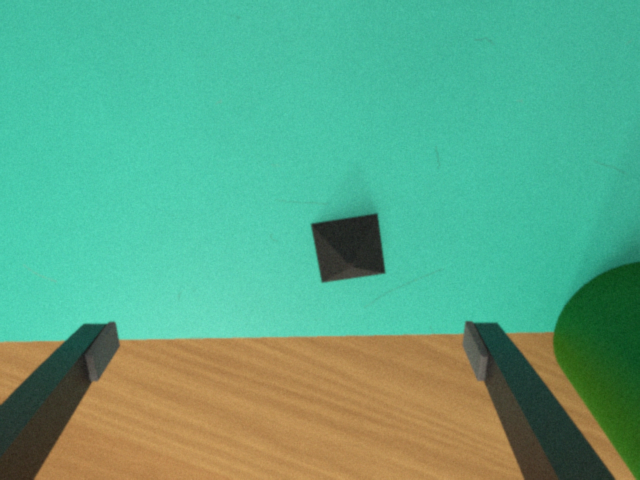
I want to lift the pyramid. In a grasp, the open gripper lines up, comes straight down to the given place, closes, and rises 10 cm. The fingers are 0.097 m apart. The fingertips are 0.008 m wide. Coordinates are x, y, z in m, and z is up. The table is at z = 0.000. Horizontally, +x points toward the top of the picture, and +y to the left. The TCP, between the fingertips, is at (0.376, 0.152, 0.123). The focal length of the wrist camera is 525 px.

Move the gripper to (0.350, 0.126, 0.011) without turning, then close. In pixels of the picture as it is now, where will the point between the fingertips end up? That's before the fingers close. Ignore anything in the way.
(356, 253)

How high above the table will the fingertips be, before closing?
0.011 m

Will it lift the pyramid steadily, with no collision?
No.

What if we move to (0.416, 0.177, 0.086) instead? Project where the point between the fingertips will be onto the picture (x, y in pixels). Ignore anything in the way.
(216, 159)

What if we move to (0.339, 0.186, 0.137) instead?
(170, 469)

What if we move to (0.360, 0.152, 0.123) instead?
(291, 378)

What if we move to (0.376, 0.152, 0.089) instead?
(296, 277)
